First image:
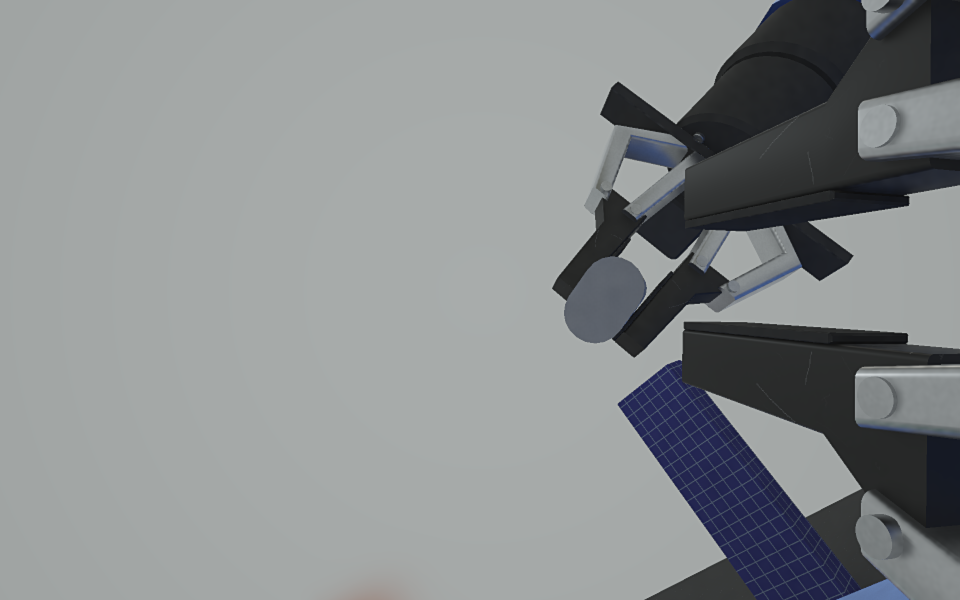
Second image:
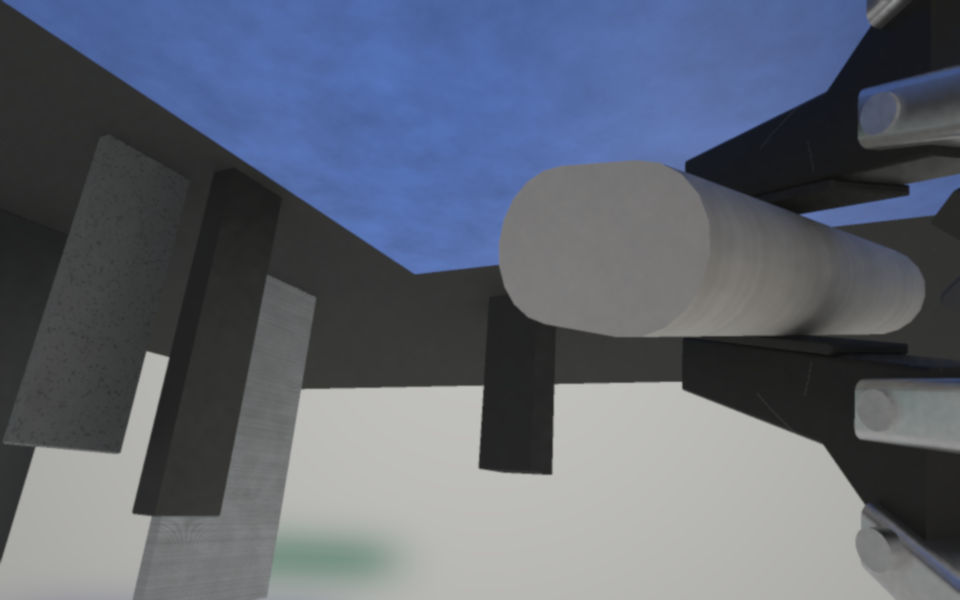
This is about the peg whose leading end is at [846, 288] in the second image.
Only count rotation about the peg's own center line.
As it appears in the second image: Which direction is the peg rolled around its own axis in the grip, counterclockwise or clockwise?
clockwise

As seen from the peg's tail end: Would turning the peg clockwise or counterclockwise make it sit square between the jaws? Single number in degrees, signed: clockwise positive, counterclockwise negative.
-5

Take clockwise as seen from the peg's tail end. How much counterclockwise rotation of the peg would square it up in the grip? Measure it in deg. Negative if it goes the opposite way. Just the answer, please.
5

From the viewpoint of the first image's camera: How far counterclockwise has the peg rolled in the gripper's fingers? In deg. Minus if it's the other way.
5
